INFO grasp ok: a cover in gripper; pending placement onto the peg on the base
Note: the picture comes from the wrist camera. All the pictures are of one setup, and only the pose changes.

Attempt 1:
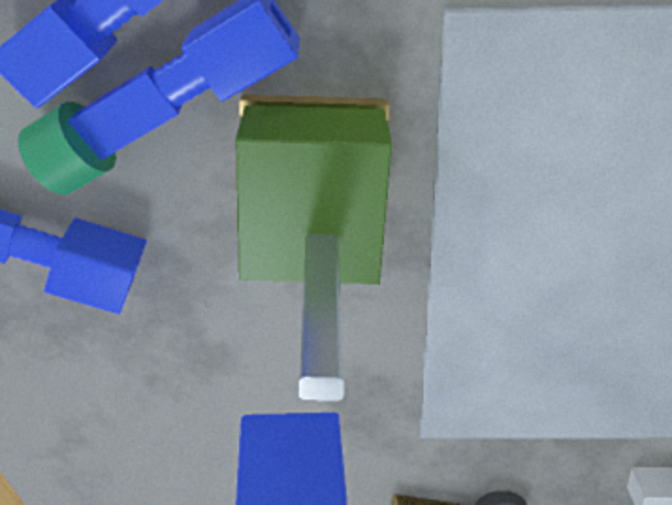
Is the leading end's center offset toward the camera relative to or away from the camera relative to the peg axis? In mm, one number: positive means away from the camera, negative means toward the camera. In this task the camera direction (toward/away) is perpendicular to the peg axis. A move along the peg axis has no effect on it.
-0.1
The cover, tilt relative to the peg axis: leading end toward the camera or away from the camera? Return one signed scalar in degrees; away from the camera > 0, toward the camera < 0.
-3
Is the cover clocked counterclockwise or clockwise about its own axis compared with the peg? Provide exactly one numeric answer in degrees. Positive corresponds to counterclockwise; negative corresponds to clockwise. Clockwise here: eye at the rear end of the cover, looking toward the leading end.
0

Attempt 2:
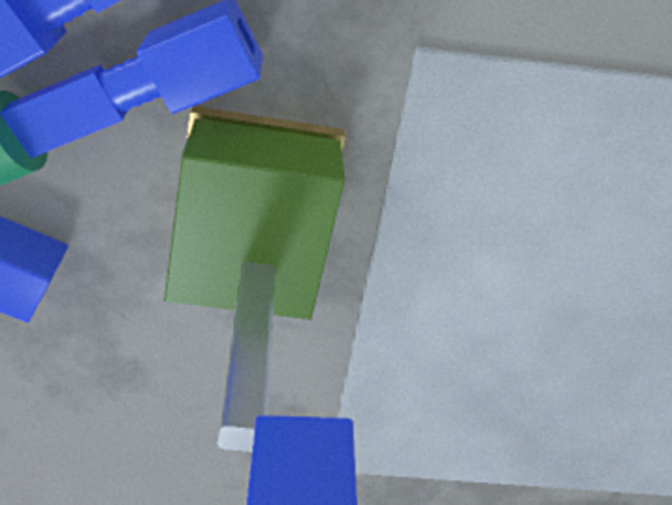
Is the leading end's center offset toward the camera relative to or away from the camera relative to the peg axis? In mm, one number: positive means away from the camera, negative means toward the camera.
-1.6
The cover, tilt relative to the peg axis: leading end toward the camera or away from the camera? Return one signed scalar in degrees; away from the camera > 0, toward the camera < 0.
0
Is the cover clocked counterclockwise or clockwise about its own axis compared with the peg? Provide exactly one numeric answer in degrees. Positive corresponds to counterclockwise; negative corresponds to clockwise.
9

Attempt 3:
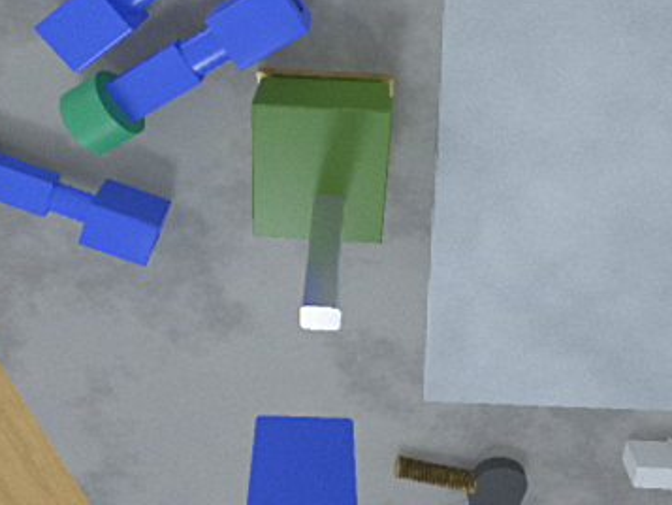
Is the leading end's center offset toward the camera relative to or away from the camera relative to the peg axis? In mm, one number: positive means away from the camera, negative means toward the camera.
2.3
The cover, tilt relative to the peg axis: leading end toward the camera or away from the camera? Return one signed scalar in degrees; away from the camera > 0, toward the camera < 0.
0
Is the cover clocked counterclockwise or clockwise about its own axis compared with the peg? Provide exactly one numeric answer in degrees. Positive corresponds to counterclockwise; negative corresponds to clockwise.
0

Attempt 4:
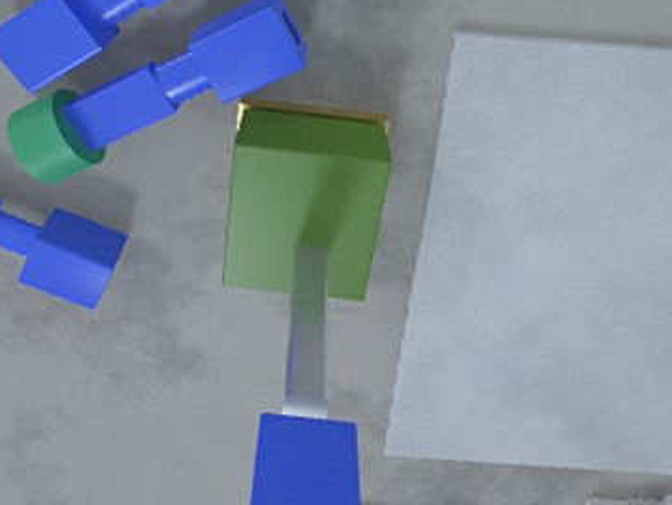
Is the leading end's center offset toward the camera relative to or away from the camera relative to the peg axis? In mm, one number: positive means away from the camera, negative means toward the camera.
0.0
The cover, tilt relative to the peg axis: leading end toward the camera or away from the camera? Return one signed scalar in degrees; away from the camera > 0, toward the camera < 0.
0
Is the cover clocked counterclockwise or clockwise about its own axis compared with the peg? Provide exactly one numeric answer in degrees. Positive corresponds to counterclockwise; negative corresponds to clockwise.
0

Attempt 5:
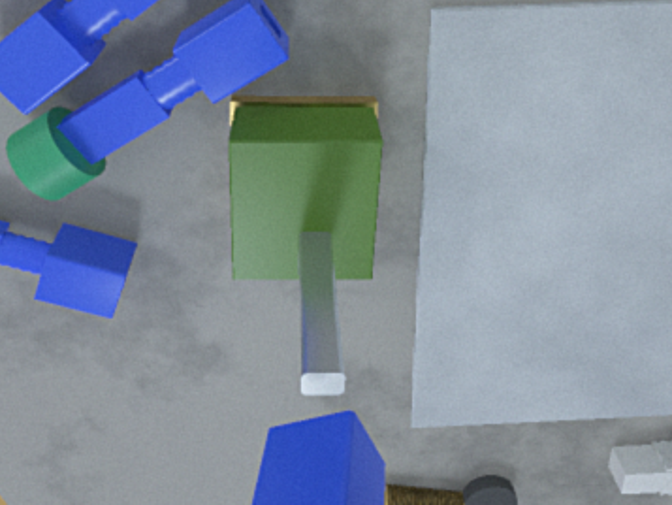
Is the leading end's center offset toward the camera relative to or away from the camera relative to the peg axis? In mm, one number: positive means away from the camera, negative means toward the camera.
0.0
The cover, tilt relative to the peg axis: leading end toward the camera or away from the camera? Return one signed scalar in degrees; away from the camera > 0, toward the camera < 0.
1
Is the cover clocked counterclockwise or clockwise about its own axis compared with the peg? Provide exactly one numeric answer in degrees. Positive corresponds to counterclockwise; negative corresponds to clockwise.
28

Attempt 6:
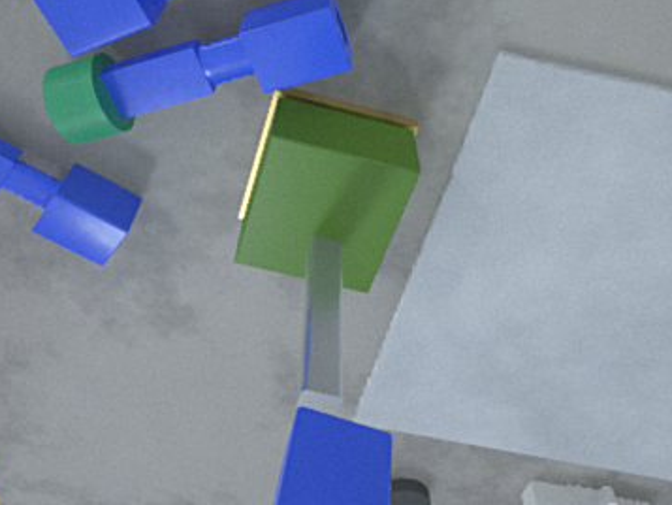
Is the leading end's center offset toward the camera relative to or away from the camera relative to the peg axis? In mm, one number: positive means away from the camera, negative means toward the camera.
-6.5
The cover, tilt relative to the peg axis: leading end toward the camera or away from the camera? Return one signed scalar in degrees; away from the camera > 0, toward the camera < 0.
3
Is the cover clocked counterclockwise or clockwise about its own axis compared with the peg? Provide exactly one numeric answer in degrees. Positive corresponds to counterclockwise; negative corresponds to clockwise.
4

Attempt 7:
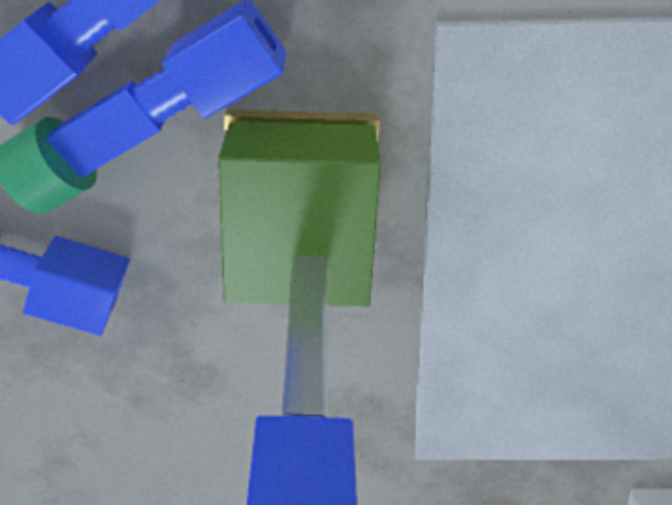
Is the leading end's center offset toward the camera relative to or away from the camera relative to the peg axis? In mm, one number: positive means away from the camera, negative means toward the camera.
0.0
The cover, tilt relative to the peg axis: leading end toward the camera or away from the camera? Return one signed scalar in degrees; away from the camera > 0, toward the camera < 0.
0
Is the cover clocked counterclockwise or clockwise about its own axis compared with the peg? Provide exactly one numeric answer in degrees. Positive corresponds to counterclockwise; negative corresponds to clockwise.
0

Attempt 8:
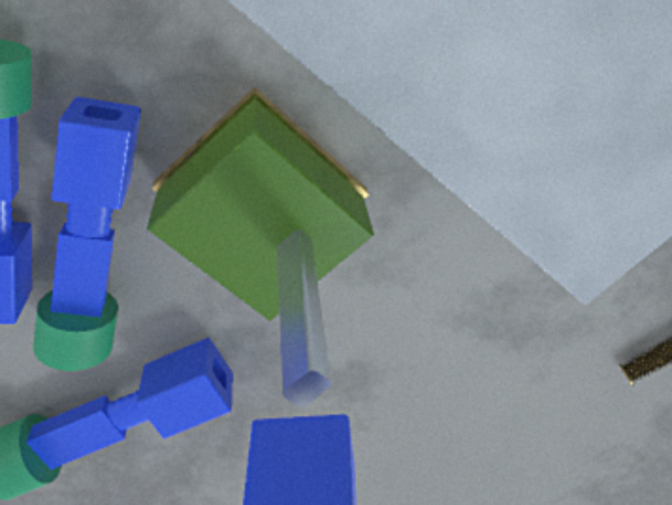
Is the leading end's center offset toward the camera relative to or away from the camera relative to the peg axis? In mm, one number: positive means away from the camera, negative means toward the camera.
4.0
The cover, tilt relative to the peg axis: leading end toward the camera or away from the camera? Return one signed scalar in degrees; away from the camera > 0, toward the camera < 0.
-1
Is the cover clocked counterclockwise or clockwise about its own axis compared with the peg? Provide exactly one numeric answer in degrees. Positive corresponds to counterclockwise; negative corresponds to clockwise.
-38
